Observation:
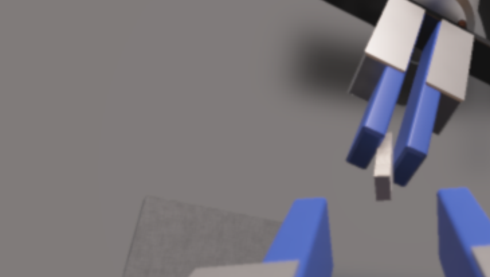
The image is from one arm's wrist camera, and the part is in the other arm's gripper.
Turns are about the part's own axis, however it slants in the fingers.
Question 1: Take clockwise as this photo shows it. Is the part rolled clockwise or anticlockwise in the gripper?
anticlockwise

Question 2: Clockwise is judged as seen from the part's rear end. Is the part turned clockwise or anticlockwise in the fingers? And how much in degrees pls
clockwise, 29 deg

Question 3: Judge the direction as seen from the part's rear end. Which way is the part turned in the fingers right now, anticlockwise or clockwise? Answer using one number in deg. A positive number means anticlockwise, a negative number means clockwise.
-29

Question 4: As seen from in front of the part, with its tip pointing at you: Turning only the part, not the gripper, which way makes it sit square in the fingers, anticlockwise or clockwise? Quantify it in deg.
clockwise, 29 deg
